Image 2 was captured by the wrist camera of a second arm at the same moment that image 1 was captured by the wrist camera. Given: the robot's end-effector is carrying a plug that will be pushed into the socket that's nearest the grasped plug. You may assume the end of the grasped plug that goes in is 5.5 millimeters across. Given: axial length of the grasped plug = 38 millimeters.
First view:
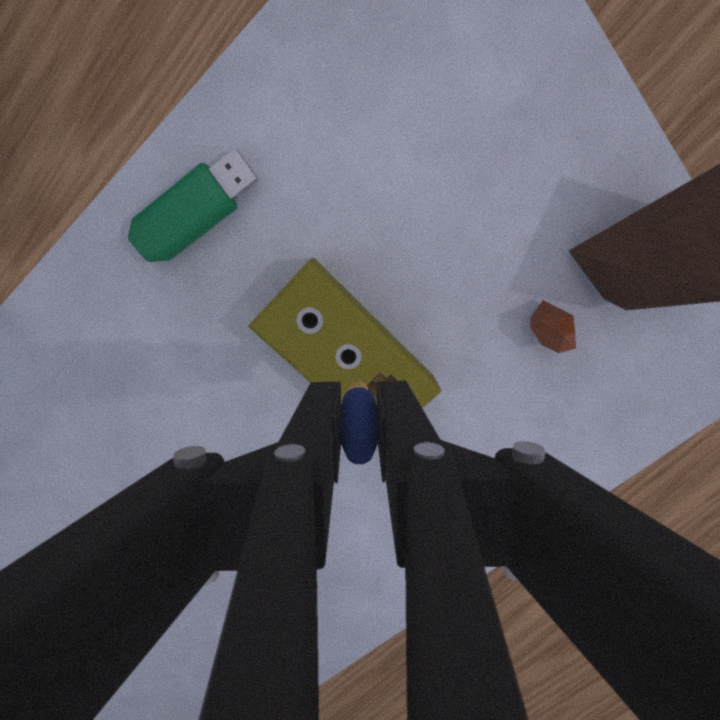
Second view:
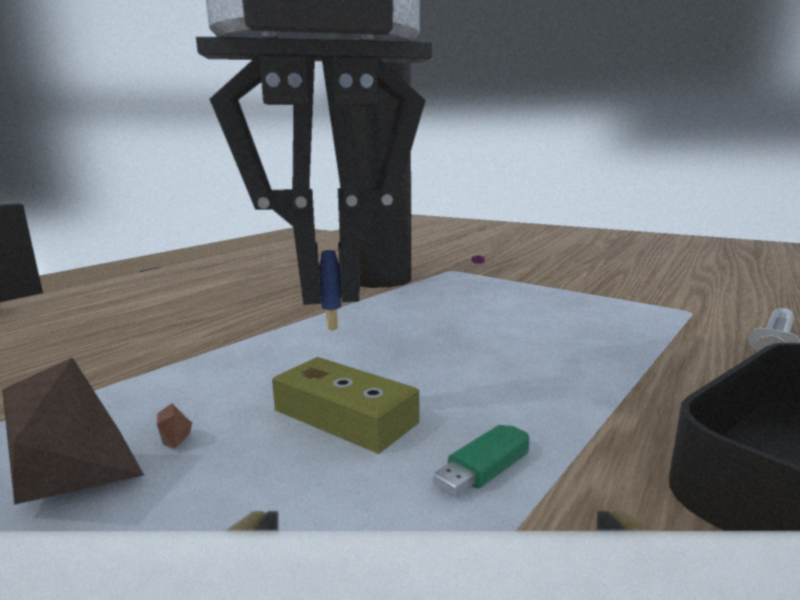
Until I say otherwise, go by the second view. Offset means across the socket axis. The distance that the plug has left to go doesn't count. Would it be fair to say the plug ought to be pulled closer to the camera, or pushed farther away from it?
pulled
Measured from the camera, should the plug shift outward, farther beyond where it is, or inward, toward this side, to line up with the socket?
Inward
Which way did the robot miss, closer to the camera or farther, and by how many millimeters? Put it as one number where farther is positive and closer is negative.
+1.7 mm
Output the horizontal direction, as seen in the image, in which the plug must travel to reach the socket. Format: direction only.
right
